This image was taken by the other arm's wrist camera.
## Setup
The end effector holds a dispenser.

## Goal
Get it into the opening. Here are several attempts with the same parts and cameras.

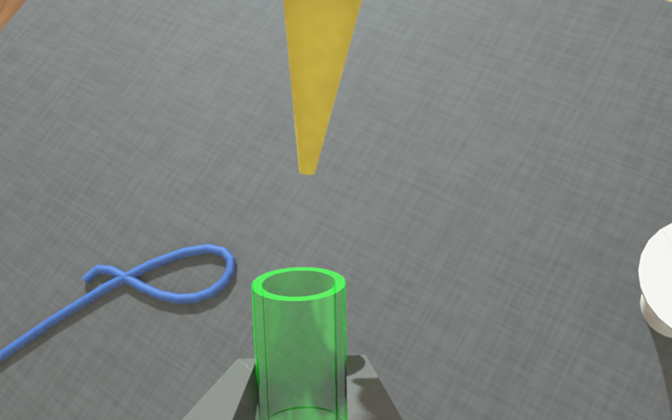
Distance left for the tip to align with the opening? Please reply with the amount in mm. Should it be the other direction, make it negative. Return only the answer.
2
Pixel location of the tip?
(307, 172)
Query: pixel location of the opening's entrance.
(298, 282)
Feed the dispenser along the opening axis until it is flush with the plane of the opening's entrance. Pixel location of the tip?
(310, 293)
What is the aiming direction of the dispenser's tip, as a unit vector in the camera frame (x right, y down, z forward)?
[-0.10, 0.96, 0.28]
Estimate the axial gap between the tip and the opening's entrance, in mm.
19 mm

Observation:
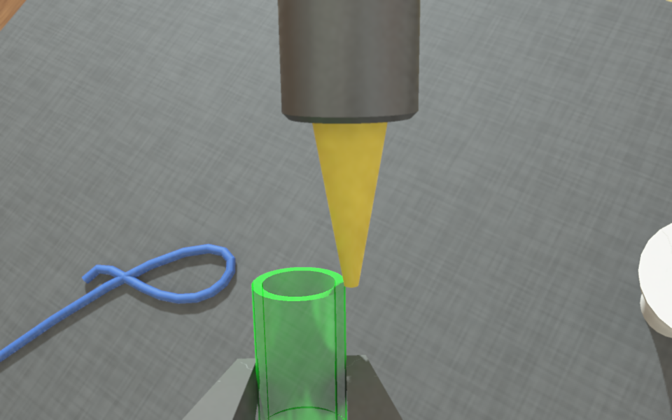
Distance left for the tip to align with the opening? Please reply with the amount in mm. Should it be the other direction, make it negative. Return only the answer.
9
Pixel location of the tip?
(351, 284)
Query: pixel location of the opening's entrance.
(298, 282)
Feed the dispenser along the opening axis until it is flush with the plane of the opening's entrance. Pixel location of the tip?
(351, 285)
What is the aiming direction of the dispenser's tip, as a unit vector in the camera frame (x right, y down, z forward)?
[0.01, 0.97, 0.24]
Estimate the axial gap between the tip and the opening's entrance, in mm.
0 mm

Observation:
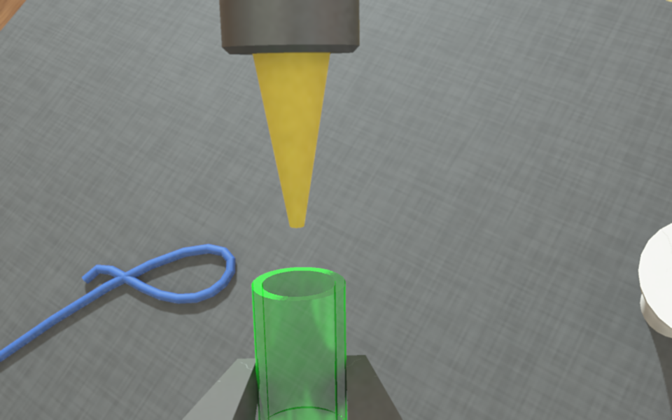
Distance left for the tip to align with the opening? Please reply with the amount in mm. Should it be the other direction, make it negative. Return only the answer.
0
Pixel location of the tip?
(297, 226)
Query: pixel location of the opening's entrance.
(298, 282)
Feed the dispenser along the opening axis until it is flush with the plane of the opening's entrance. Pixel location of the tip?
(298, 282)
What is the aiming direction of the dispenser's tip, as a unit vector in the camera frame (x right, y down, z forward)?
[0.01, 0.97, 0.24]
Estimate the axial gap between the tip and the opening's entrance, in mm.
10 mm

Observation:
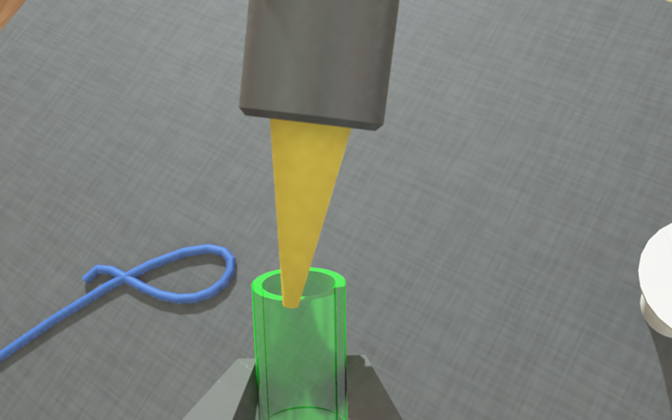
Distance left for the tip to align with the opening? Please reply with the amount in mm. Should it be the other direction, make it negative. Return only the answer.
-1
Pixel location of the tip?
(290, 305)
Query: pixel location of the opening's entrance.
(298, 282)
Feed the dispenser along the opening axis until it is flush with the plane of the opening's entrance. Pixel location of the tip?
(290, 307)
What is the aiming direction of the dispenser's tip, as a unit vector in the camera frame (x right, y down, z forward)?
[-0.12, 0.98, 0.14]
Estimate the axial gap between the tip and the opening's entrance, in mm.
0 mm

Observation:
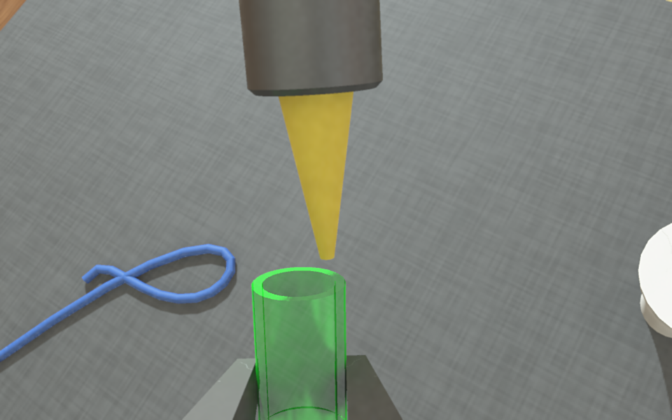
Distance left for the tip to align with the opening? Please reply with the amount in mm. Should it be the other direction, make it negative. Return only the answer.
5
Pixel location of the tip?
(327, 257)
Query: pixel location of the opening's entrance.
(298, 282)
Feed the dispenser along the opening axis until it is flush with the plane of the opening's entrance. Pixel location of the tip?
(327, 281)
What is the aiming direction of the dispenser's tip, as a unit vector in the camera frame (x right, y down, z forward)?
[0.06, 0.96, 0.26]
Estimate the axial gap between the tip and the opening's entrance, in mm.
4 mm

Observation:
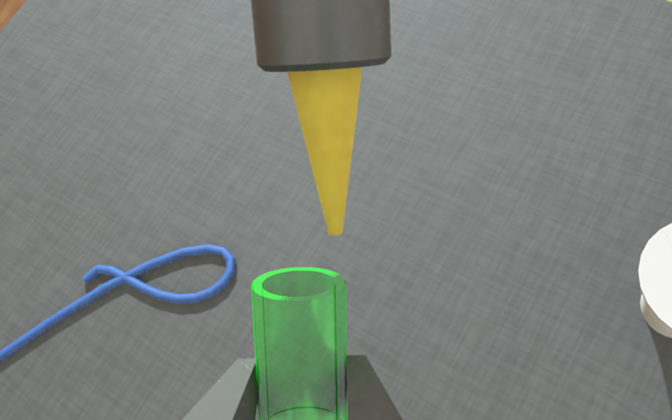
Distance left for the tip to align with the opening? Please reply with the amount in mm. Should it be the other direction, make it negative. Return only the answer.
6
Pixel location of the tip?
(335, 233)
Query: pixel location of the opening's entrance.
(298, 282)
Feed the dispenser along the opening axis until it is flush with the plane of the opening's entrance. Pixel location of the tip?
(336, 277)
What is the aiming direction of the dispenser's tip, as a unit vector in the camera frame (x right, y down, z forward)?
[0.06, 0.96, 0.28]
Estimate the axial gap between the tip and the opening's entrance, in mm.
8 mm

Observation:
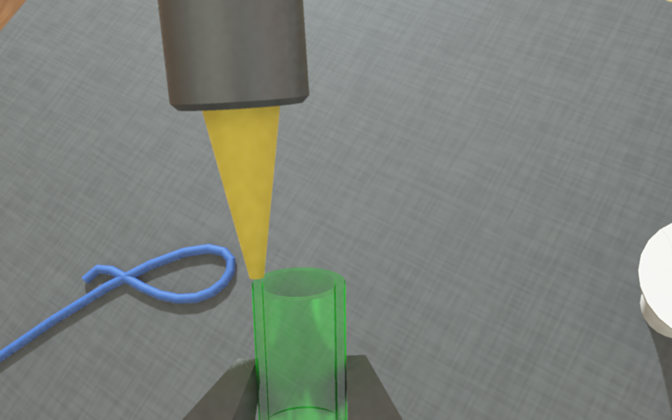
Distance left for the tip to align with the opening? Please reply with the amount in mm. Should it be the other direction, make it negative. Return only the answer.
-7
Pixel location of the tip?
(256, 276)
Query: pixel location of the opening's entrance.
(298, 282)
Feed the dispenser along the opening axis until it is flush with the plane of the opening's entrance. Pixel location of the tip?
(257, 290)
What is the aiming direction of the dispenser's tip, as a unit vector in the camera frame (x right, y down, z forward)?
[0.06, 0.97, 0.22]
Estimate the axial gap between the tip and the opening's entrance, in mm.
2 mm
